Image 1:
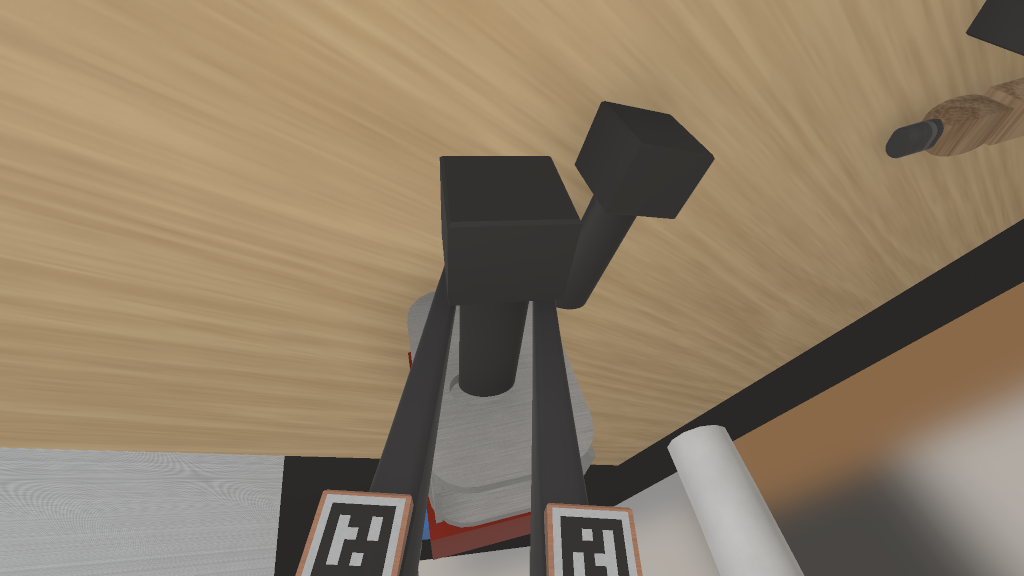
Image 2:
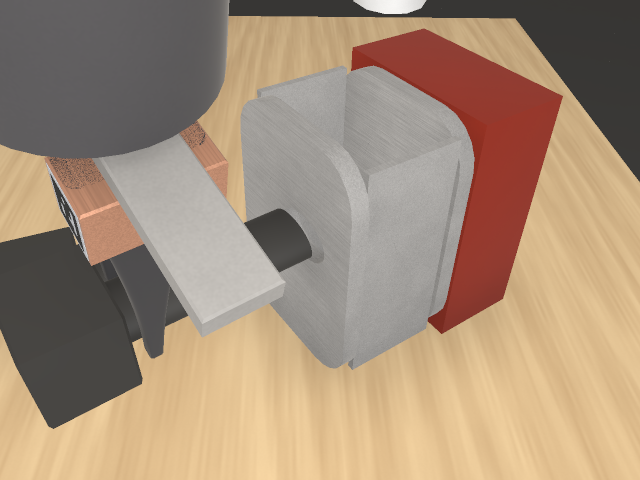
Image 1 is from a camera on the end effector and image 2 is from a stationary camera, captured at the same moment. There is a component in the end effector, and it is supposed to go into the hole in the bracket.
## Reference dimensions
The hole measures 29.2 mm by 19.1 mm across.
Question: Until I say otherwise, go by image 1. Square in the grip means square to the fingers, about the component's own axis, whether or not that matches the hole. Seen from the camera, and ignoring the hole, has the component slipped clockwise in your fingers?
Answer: No

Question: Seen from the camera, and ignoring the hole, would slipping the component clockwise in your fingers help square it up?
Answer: Yes

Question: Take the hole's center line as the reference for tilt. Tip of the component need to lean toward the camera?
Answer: No

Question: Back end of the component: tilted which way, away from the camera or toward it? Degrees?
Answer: Away from the camera, 2.1°

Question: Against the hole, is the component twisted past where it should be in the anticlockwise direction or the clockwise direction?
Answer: clockwise

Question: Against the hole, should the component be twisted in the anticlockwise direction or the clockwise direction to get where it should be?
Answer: anticlockwise

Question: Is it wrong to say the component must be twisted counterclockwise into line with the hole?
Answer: No

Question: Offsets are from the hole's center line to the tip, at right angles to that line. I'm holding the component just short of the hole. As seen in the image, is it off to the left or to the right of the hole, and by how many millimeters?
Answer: To the right, 3 mm

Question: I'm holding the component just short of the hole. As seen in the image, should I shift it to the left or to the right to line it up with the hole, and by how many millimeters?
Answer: To the left, 3 mm
